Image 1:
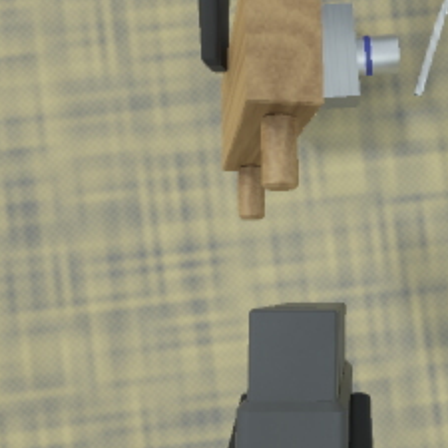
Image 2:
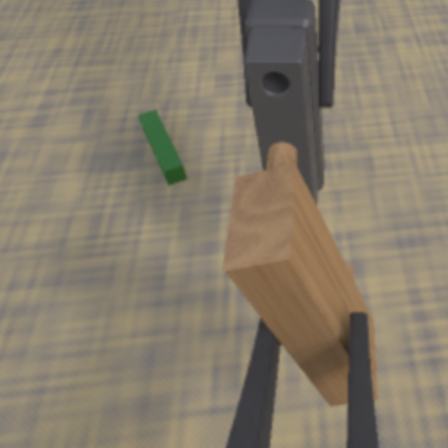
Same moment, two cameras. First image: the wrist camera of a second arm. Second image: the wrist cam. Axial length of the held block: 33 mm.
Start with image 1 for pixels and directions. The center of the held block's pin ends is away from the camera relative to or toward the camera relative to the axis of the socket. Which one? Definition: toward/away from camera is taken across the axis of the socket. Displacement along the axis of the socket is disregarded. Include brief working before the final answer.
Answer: Image 1: leading end at (263, 206), socket at (308, 305)
Image 2: leading end at (316, 215), socket at (284, 154)
Let g be the gap along the axis, d the offset away from image 1's camera, and s the offset to the right in image 1
s ≈ -8.5 mm
In image 1 it looks 18.3 mm out along the axis: 1.0 g + 0.02 d = 18.3
In image 2 it looks 13.2 mm out along the axis: 0.72 g + 0.67 d + 0.2 s = 13.2
Solving: g = 18.2 mm, d = 2.6 mm
=> Away
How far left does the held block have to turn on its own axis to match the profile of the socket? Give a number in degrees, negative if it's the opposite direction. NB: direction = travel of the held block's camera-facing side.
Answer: 15
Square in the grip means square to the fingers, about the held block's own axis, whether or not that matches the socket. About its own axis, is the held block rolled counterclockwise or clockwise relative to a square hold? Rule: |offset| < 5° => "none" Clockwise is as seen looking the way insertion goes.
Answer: Counterclockwise
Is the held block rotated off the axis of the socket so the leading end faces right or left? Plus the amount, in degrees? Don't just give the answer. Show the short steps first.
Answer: Leading end at (263, 206)
30 mm back along its center line: (261, 50)
If it were straight, that would be at (267, 51)
The difference has a component of 5.9 px left
At about 5.29 px/mm, that's 5.9 / 5.29 = 1.1 mm
Its tail end leans asin(1.1 / 30) = 2° that way, so its leading end points right
=> Right, 2°
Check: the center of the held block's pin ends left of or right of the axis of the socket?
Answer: Left
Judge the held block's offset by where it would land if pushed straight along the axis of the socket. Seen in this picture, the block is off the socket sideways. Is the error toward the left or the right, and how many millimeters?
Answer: Toward the left, 8.5 mm
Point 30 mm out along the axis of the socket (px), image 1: (310, 143)
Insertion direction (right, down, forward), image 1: [-0.01, 1.00, -0.09]
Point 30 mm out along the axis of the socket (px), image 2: (272, 253)
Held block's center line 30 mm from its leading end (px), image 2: (313, 334)
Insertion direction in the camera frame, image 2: [-0.01, -0.73, 0.68]
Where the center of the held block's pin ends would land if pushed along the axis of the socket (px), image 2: (320, 158)
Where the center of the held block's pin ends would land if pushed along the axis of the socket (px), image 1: (261, 304)
